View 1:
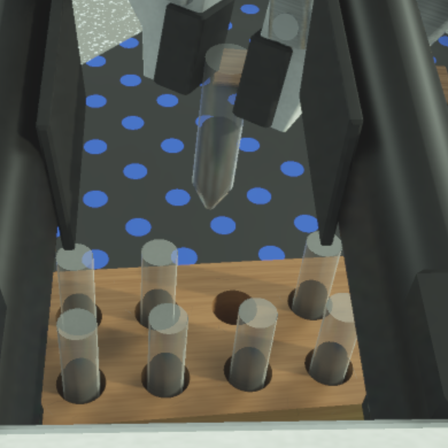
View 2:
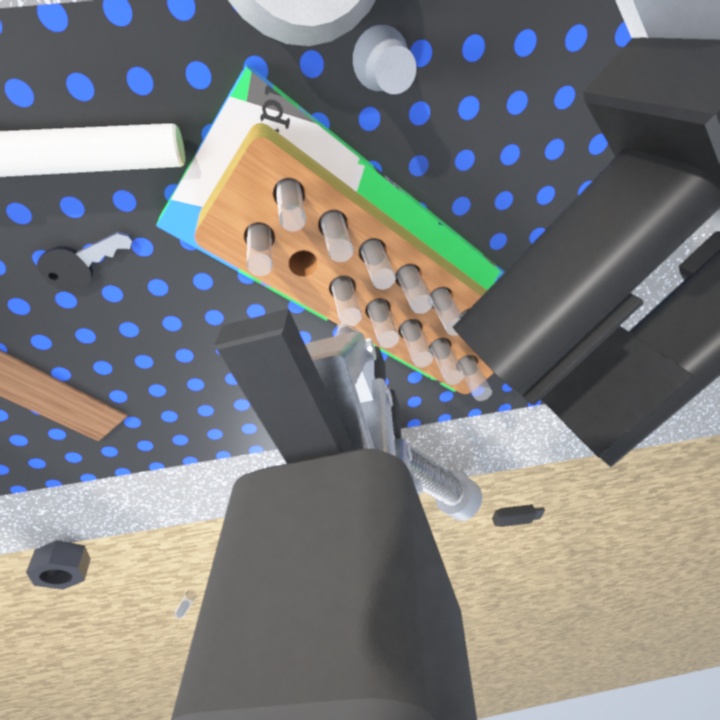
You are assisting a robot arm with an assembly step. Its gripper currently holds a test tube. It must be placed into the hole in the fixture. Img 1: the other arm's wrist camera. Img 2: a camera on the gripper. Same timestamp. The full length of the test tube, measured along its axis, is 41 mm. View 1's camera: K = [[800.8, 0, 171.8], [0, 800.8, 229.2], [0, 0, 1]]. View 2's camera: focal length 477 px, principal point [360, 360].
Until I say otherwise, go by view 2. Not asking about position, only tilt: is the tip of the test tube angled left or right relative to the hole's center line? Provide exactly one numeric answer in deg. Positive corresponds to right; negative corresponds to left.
-4
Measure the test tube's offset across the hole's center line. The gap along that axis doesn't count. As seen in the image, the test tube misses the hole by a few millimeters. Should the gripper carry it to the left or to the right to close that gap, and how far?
To the left, 10.1 mm
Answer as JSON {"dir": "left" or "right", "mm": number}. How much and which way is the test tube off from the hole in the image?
{"dir": "right", "mm": 10.1}
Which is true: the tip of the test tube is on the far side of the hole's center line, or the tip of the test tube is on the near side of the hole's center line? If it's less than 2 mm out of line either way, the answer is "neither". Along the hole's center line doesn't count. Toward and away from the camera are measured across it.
far side
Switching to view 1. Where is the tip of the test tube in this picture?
[209, 205]
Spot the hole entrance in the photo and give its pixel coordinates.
[234, 307]
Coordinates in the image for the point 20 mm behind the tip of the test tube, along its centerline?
[218, 141]
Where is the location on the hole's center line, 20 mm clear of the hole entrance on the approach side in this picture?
[241, 255]
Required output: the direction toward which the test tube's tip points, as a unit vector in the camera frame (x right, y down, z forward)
[-0.05, 0.63, 0.77]
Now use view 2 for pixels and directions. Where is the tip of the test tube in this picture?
[342, 325]
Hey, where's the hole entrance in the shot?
[303, 263]
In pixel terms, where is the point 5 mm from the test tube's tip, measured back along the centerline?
[345, 332]
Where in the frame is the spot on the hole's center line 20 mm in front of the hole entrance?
[307, 288]
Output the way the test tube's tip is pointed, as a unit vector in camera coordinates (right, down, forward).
[-0.22, -0.55, 0.80]
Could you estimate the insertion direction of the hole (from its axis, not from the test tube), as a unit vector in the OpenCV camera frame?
[-0.16, -0.63, 0.76]
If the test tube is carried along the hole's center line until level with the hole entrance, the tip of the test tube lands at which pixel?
[329, 268]
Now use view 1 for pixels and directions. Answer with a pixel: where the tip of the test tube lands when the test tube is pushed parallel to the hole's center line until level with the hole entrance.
[198, 322]
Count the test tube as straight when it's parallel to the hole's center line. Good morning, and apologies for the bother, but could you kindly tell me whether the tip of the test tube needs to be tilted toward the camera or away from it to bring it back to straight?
Toward
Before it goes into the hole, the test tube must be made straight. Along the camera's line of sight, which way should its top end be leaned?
Away from the camera
